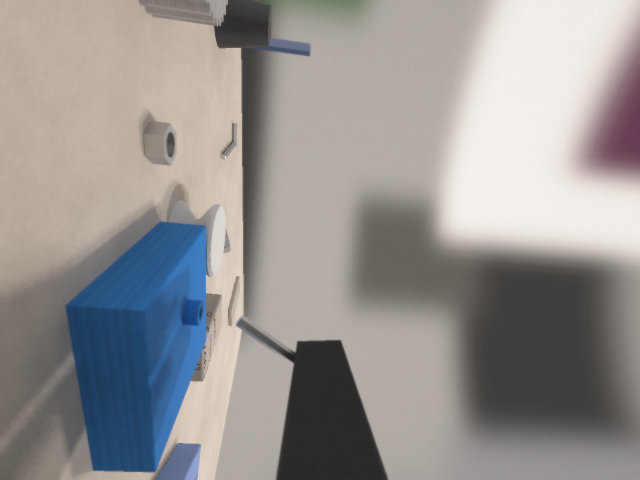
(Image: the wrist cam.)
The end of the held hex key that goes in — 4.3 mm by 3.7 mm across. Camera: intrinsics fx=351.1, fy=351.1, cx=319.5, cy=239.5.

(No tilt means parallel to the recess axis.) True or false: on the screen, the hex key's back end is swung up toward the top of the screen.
False

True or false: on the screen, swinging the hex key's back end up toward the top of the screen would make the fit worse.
False

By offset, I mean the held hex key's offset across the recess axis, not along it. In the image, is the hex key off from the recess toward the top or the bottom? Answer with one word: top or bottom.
bottom

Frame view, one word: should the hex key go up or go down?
up

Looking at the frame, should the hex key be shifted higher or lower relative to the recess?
Higher

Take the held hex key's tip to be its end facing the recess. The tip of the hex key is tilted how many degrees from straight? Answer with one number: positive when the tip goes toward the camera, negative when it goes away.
+19°
